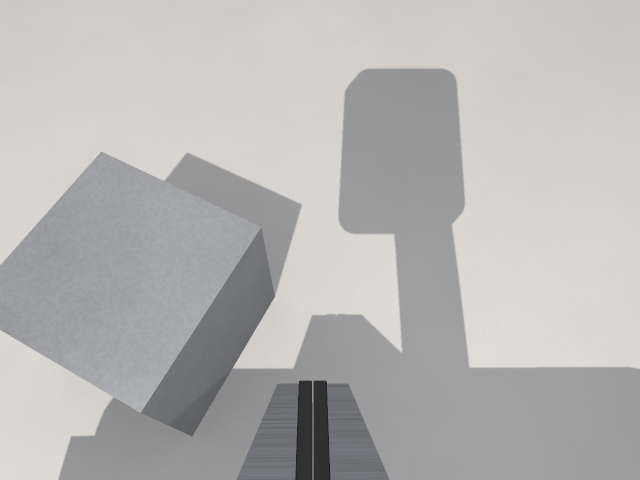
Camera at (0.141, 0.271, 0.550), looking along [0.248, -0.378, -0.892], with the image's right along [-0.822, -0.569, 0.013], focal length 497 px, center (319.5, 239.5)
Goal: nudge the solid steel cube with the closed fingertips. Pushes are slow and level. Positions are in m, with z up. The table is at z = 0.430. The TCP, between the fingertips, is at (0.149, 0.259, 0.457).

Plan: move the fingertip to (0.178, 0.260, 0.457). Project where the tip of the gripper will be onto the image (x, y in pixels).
(185, 319)

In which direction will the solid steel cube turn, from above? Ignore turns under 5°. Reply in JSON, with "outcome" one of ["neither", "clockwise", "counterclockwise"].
{"outcome": "neither"}
